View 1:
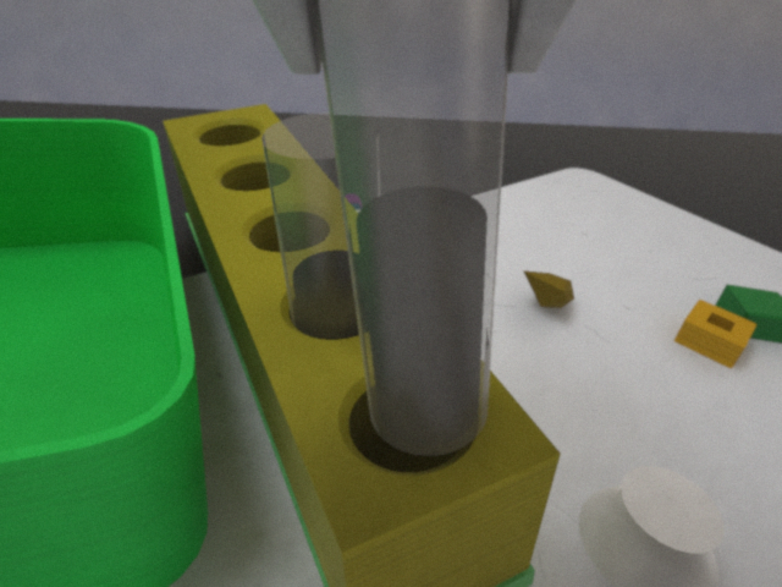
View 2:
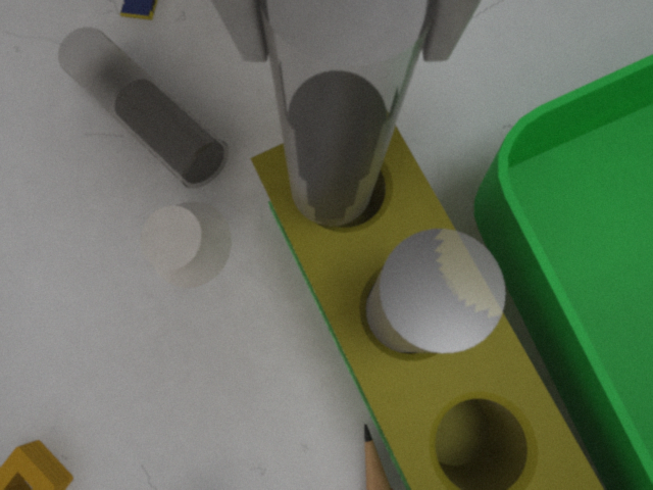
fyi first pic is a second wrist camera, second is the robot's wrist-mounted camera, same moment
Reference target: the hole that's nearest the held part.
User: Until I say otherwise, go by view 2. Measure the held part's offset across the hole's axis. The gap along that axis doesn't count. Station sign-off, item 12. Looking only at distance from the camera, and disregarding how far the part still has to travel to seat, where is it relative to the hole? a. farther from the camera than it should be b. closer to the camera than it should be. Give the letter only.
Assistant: b
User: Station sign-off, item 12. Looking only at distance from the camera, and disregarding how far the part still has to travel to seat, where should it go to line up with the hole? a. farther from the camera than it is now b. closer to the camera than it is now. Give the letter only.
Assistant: a
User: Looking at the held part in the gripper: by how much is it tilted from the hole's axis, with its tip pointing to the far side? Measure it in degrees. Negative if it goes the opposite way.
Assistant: 0
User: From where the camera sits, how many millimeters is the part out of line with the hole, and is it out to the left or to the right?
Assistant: 4 mm, to the left
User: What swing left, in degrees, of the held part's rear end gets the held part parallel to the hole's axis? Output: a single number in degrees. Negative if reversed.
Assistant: 3
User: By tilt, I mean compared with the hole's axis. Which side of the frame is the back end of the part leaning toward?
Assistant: Right
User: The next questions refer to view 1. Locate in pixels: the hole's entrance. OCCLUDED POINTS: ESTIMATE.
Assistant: (408,414)
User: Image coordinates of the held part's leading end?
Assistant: (428,409)
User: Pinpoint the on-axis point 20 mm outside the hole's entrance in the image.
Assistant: (408,342)
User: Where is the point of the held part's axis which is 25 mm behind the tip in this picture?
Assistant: (424,316)
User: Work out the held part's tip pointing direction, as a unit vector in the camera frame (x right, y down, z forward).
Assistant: [0.06, 0.78, 0.62]
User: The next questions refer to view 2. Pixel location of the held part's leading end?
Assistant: (331,188)
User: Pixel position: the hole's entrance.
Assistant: (345,186)
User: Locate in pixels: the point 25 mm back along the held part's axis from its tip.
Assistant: (334,154)
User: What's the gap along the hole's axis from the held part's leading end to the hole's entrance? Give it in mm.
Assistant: 1 mm
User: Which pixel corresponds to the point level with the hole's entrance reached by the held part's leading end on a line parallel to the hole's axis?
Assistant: (331,188)
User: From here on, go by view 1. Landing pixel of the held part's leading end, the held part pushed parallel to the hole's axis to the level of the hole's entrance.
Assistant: (428,411)
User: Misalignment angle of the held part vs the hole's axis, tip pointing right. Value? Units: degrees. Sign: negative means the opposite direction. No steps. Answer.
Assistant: 3
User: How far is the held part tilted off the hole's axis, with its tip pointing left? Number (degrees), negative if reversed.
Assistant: -3
